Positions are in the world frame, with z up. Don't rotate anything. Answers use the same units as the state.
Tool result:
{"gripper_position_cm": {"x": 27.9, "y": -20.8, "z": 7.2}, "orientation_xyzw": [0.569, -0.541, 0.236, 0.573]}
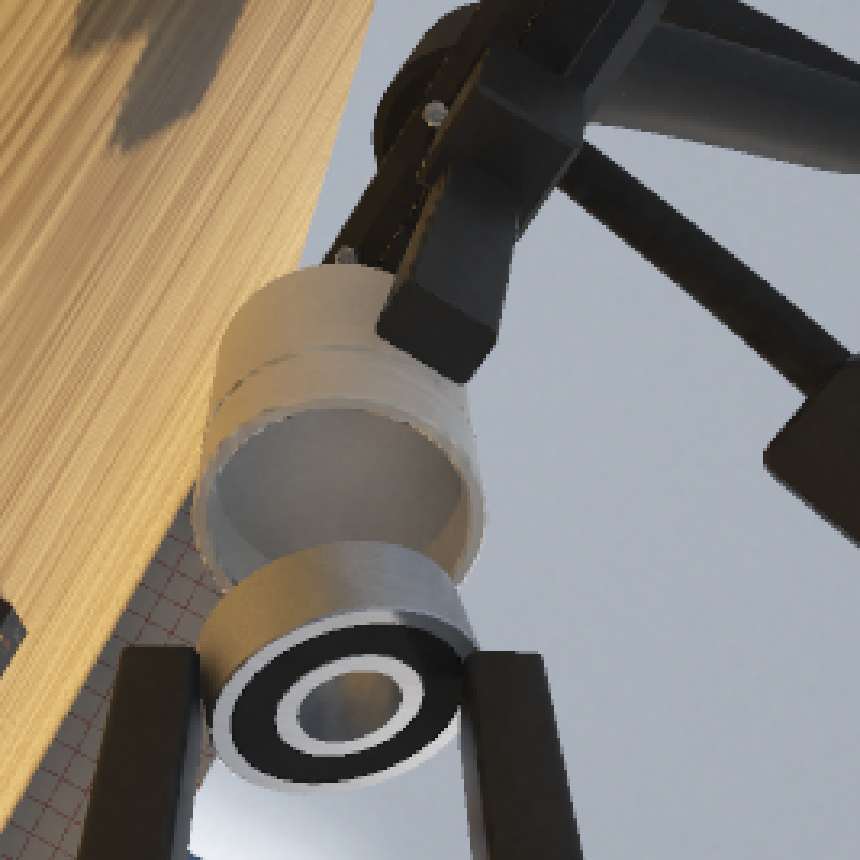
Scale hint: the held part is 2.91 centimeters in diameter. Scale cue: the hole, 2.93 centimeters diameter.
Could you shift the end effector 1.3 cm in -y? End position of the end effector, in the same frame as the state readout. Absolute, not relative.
{"x": 27.9, "y": -22.1, "z": 7.2}
